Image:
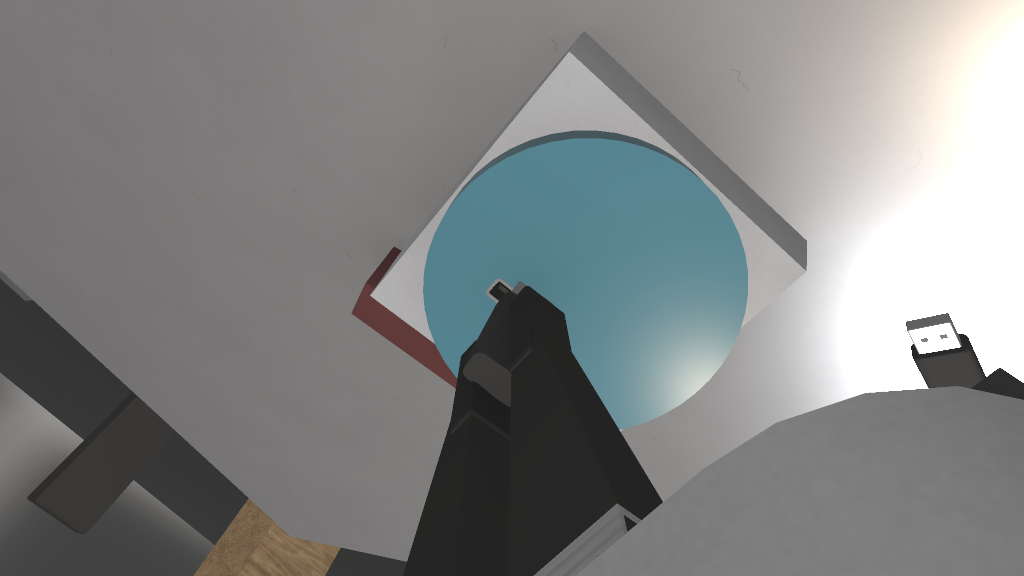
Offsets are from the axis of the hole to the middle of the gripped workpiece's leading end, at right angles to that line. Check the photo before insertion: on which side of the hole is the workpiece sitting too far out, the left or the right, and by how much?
The right, 7 mm
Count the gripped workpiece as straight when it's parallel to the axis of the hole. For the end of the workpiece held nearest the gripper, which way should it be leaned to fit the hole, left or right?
right
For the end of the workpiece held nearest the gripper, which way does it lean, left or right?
left
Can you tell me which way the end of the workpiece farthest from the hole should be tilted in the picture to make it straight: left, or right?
Right
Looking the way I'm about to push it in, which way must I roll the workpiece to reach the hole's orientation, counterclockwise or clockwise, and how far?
Clockwise, 7°.
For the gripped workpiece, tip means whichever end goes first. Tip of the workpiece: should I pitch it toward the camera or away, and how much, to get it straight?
Away, 2°
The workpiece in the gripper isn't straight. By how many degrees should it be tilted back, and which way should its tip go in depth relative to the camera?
2°, tip away from the camera
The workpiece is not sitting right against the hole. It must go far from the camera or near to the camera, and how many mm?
Far from the camera, by 3 mm.
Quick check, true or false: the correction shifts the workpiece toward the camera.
False
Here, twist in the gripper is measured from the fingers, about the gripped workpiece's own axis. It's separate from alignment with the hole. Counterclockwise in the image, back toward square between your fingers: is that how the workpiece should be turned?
No
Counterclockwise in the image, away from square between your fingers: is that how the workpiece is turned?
Yes
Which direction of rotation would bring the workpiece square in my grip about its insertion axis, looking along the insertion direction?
Clockwise
